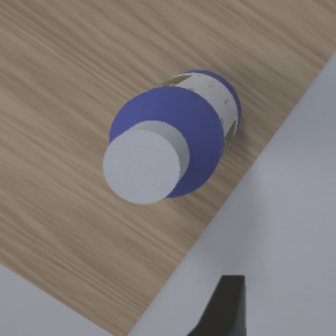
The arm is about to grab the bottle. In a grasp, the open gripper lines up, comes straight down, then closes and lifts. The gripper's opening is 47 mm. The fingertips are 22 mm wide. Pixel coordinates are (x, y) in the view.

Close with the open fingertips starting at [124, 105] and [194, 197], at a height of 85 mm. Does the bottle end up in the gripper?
Yes.
